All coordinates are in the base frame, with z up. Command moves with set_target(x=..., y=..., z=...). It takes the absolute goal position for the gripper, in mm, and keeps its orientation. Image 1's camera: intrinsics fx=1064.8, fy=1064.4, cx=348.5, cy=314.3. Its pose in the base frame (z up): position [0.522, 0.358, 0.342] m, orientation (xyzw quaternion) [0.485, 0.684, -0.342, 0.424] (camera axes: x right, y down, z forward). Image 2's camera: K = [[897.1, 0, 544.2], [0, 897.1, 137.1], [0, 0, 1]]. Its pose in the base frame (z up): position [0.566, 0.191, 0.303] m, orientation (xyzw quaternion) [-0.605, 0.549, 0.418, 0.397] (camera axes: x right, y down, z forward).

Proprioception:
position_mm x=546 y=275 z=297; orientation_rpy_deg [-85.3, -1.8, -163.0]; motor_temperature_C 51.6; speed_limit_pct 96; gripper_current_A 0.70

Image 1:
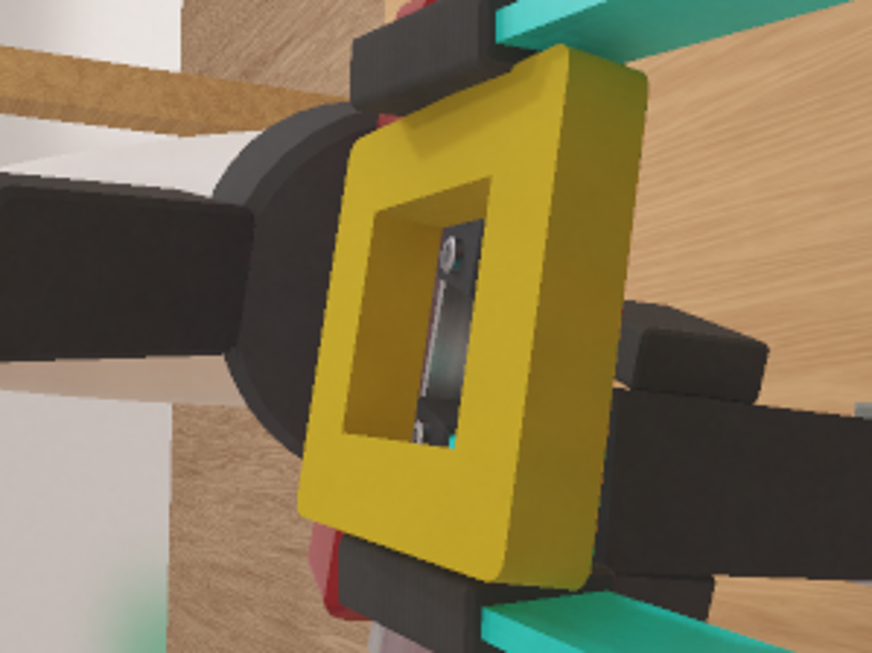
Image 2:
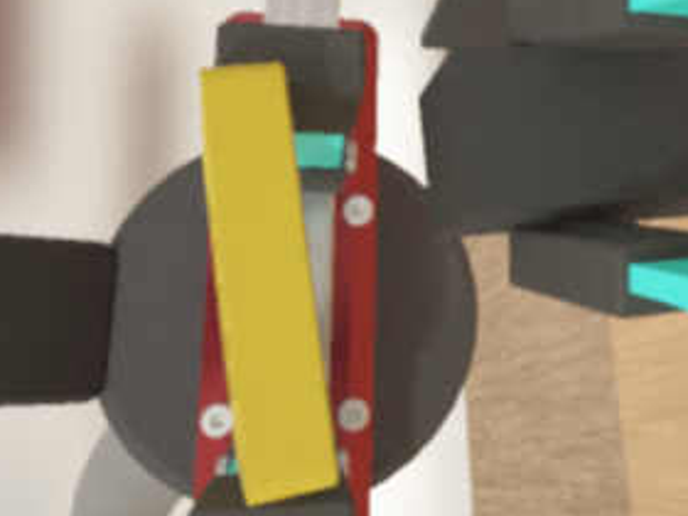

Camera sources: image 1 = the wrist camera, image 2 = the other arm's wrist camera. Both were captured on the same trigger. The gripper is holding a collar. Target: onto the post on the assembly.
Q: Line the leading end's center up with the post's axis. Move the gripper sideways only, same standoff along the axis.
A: set_target(x=560, y=270, z=298)

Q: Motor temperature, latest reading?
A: 51.6 C

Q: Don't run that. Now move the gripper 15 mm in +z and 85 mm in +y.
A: set_target(x=546, y=360, z=312)
